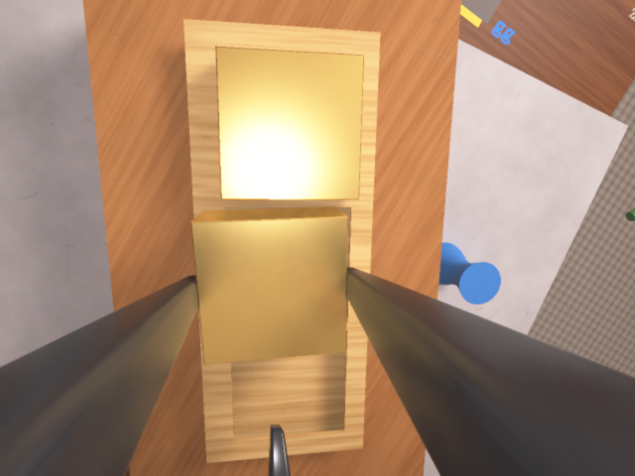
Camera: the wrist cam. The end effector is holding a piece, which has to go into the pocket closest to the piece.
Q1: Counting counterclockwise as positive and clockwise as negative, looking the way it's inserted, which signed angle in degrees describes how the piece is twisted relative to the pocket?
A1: 2°
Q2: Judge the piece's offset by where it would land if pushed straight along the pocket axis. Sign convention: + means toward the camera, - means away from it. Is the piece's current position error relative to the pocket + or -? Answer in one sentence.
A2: The error is +.
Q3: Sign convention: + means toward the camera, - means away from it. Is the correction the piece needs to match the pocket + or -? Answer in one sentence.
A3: The correction is -.
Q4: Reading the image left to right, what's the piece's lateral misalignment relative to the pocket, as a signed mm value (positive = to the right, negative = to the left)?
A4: -7.2 mm
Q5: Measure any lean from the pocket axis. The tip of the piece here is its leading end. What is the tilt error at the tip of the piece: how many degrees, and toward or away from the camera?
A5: 2° toward the camera
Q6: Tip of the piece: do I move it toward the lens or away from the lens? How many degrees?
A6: Away from the lens, 2°
